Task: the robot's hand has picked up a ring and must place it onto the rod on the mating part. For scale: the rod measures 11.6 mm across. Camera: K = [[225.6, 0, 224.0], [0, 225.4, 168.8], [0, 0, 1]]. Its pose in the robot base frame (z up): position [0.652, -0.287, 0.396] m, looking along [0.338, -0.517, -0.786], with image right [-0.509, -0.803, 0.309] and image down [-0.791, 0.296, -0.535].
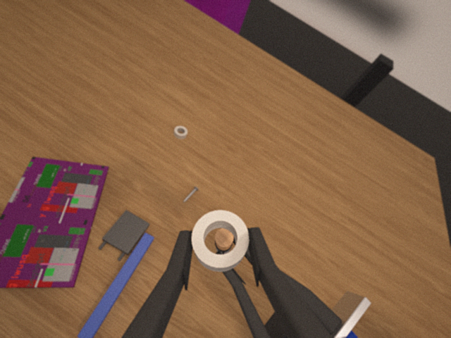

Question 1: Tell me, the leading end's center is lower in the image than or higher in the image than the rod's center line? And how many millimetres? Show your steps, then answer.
Leading end at (220, 243), rod at (224, 237)
Gap along the axis ≈ 14.7 mm
Pushed straight on, it lands at (220, 245)
Its miss has a component of 8.1 px toward the bottom of the picture
Scale that way ≈ 1.68 px/mm
Offset = 8.1 / 1.68 = 4.8 mm
Final answer: lower, 4.8 mm
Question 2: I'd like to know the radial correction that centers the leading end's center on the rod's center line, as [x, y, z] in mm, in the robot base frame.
[2.9, -4.4, 1.6]
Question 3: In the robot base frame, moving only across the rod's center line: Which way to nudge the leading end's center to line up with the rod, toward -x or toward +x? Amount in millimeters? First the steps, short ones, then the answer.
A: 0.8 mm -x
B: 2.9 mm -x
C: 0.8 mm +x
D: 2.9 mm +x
Move to the right ≈ 2.5 mm, along [-0.51, -0.81, 0.30]
Move toward the bottom of the picture ≈ -4.8 mm, along [-0.86, 0.48, -0.17]
x: 2.5 × -0.51 + -4.8 × -0.86 = 2.9 mm
Final answer: D
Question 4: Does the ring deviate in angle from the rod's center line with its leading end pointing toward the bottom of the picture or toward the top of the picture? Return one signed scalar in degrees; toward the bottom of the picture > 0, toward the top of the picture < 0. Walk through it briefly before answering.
Leading end at (220, 243)
10 mm back along its center line: (220, 237)
If it were straight, that would be at (219, 241)
The difference has a component of 3.4 px toward the top of the picture
At about 2.01 px/mm, that's 3.4 / 2.01 = 1.7 mm
Its rear end leans asin(1.7 / 10) = 10° that way, so its leading end points toward the bottom of the picture
Final answer: 10
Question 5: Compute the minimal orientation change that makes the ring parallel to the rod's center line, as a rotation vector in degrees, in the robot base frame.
[-6, -7, 3]
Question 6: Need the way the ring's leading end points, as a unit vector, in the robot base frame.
[-0.13, -0.24, -0.96]
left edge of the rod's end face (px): (214, 237)
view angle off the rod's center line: 7°
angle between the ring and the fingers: 54°
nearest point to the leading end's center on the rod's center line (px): (224, 234)
